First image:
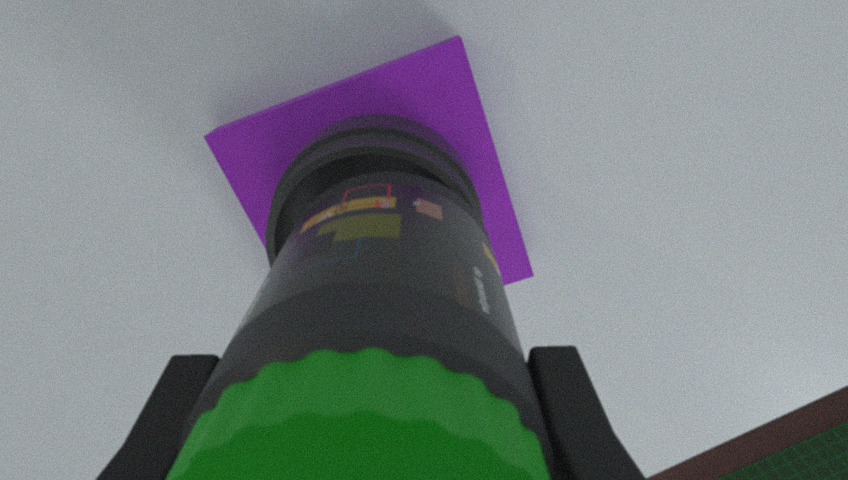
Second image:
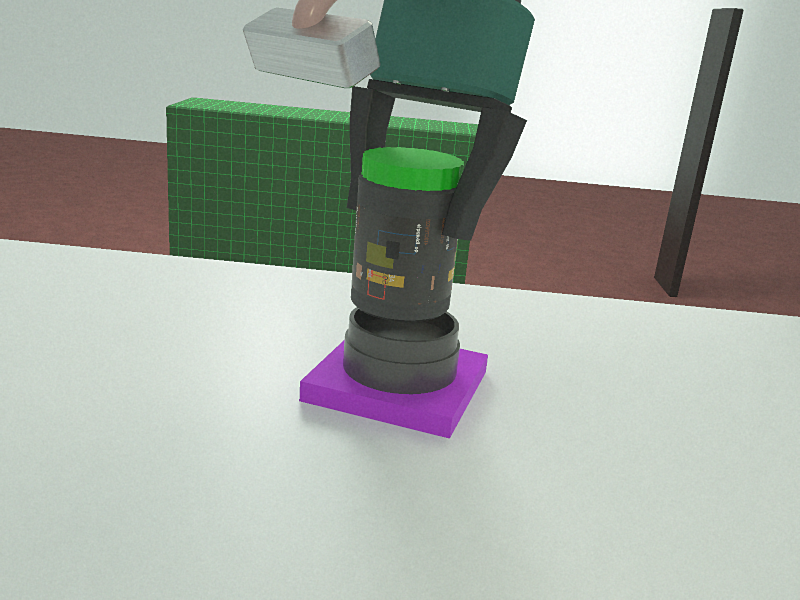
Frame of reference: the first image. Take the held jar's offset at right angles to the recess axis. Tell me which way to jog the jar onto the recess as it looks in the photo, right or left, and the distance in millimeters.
Left, 6 millimeters

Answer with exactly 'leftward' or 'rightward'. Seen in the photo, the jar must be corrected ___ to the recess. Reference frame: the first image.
leftward

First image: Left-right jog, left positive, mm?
6 mm
